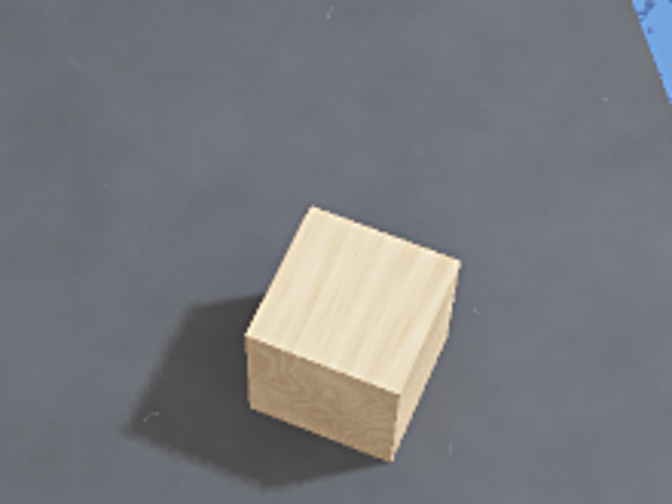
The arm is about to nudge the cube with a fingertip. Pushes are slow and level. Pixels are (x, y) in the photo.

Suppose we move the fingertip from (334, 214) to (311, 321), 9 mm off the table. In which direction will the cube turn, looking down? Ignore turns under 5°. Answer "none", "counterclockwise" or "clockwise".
counterclockwise
